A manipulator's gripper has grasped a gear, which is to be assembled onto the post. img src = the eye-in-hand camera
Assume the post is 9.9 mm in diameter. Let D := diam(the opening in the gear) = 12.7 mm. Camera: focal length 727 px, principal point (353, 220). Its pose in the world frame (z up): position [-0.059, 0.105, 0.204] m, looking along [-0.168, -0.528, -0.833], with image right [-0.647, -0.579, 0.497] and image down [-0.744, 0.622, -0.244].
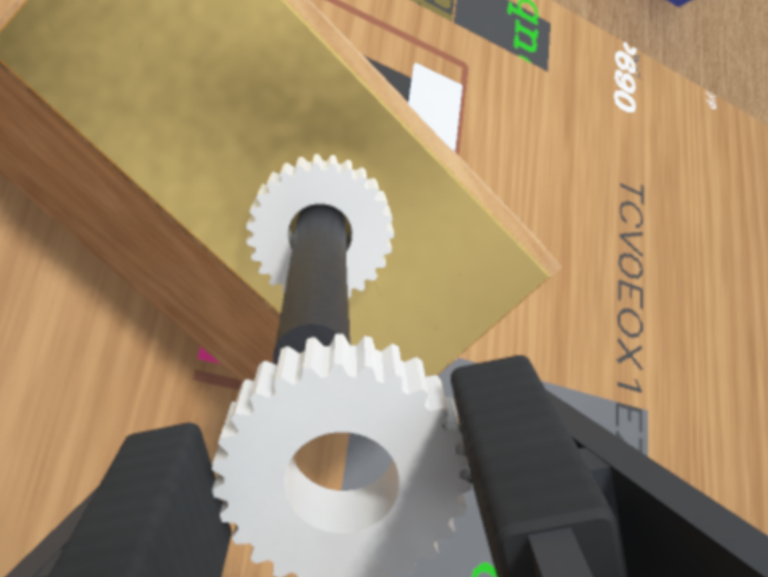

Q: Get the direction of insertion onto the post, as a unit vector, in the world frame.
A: [0.06, -0.67, -0.74]
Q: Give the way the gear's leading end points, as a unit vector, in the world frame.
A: [0.02, -0.67, -0.75]
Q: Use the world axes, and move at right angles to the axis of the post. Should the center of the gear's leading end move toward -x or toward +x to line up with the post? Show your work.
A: Move to the right ≈ -4.0 mm, along [-0.67, -0.58, 0.47]
Move further from the camera ≈ -7.9 mm, along [-0.74, 0.46, -0.48]
x: -4.0 × -0.67 + -7.9 × -0.74 = 8.5 mm
Final answer: +x
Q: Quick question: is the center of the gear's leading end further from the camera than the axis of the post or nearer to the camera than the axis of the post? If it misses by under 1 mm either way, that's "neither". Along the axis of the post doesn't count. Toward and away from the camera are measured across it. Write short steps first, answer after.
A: Leading end at (342, 444), post at (312, 360)
Gap along the axis ≈ 6.4 mm
Pushed straight on, it lands at (342, 416)
Its miss has a component of 55.4 px further from the camera
Scale that way ≈ 7.04 px/mm
Offset = 55.4 / 7.04 = 7.9 mm
Final answer: further
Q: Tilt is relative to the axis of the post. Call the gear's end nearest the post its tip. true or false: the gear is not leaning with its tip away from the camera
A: false
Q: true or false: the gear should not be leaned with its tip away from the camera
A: true
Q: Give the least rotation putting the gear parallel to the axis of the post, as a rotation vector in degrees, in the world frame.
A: [0, -2, 2]
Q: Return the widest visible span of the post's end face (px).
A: 79 px
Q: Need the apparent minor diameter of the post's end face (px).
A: 71 px
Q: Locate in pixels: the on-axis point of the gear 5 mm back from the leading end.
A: (342, 469)
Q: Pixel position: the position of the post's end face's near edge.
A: (312, 324)
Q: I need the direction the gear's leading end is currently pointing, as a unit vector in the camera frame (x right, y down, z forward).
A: [0.00, -0.25, 0.97]
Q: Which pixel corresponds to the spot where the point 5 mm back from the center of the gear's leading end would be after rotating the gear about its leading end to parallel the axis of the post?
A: (343, 470)
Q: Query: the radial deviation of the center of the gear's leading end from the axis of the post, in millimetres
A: 8.8 mm
